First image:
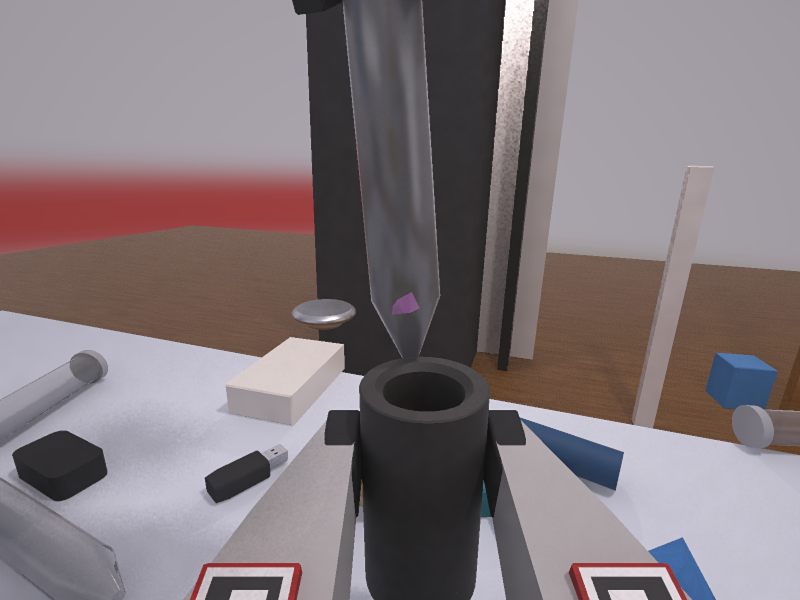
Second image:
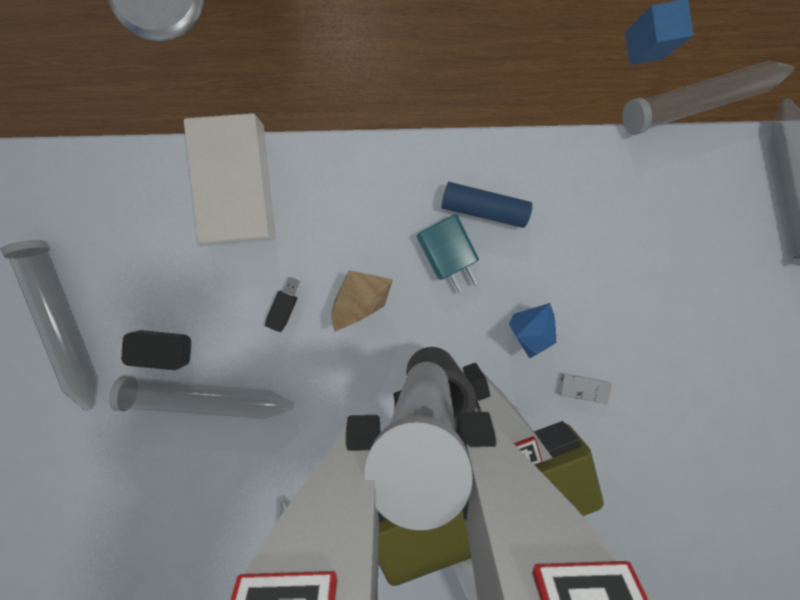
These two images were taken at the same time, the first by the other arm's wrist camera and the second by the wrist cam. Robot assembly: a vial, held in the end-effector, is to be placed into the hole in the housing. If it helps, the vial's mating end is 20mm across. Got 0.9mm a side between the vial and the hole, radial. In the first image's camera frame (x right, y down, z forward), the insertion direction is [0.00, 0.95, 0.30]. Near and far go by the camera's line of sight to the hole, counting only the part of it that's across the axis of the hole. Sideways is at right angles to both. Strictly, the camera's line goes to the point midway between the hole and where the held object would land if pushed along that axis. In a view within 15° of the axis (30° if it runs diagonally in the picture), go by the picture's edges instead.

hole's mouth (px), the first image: (424, 384)
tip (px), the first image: (410, 356)
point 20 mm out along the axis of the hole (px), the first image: (425, 312)
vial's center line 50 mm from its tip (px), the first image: (396, 183)
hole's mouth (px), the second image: (444, 401)
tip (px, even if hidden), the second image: (427, 376)
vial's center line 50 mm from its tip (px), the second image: (425, 399)
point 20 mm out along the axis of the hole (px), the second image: (449, 415)
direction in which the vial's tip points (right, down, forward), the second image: [0.08, 0.00, 1.00]
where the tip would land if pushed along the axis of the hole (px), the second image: (427, 375)
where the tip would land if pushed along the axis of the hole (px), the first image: (410, 357)
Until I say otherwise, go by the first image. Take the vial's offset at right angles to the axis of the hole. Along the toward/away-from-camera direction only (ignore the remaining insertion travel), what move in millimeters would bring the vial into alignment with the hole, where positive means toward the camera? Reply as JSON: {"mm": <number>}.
{"mm": 15.6}
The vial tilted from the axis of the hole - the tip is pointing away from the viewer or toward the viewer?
toward
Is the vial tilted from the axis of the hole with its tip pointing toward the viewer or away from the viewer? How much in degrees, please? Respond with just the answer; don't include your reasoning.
toward, 5.8°
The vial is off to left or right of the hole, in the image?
Left
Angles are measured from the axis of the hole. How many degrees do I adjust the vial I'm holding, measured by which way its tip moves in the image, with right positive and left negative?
-4.8°
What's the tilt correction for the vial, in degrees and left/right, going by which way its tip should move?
4.8° left
